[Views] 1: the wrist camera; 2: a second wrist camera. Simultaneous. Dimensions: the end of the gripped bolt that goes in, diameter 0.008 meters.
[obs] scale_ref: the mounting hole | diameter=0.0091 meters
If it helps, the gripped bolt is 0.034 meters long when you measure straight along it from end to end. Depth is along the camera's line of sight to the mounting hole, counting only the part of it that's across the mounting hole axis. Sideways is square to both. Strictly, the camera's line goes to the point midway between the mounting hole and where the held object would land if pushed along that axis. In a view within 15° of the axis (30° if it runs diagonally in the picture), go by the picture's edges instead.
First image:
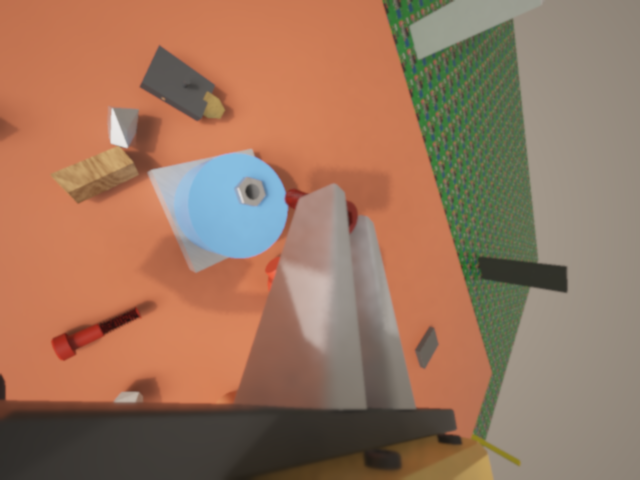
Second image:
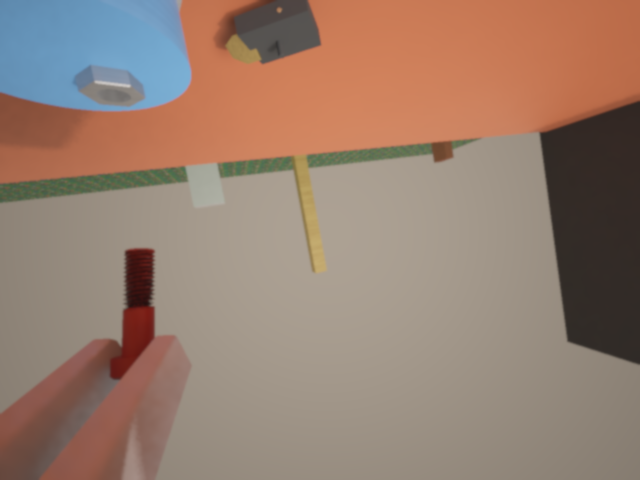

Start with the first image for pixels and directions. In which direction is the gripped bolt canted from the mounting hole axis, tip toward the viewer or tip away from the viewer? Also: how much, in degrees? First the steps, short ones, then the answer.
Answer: Tip at (292, 197)
10 mm back along its center line: (304, 203)
If it were straight, that would be at (307, 196)
The difference has a component of 3.1 px toward the viewer
At about 2.07 px/mm, that's 3.1 / 2.07 = 1.5 mm
Its rear end leans asin(1.5 / 10) = 9° that way, so its tip points away from the viewer
So: Away, 9 degrees
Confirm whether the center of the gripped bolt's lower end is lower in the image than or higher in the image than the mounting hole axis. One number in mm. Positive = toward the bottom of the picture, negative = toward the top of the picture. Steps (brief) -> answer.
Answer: Tip at (292, 197), mounting hole at (252, 191)
Gap along the axis ≈ 51.4 mm
Pushed straight in, it lands at (237, 201)
Its miss has a component of 8.3 px toward the bottom of the picture
Scale that way ≈ 1.82 px/mm
Offset = 8.3 / 1.82 = 4.6 mm
So: 4.6
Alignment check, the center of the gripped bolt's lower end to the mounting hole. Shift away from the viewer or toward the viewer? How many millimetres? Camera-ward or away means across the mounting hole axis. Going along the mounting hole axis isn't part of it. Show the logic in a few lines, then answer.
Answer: The first image: tip at (292, 197), mounting hole at (252, 191)
The second image: tip at (140, 250), mounting hole at (114, 96)
Let g be the gap along the axis, d the offset away from the first image's camera, and s the offset downward in the first image
s ≈ 4.5 mm
In the first image it looks 15.2 mm out along the axis: 0.47 g + 0.88 d - 0.03 s = 15.2
In the second image it looks 42.0 mm out along the axis: 0.91 g + 0.41 d - 0.11 s = 42.0
Solving: g = 51.2 mm, d = -9.9 mm
So: Away, 9.9 mm
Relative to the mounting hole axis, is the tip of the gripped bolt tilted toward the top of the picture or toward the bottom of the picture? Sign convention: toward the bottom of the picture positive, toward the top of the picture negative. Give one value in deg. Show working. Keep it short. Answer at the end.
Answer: Tip at (292, 197)
10 mm back along its center line: (304, 203)
If it were straight, that would be at (307, 196)
The difference has a component of 6.0 px toward the bottom of the picture
At about 2.66 px/mm, that's 6.0 / 2.66 = 2.3 mm
Its rear end leans asin(2.3 / 10) = 13° that way, so its tip points toward the top of the picture
So: -13
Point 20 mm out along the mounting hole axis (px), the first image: (271, 189)
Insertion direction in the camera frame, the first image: [-0.68, -0.06, 0.73]
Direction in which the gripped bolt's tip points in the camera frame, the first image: [-0.57, -0.30, 0.77]
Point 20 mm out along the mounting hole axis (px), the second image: (127, 156)
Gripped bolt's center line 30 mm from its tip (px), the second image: (138, 356)
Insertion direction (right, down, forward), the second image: [-0.18, -0.98, -0.05]
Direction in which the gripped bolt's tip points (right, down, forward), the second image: [-0.14, -0.97, 0.22]
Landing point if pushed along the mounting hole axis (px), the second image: (102, 78)
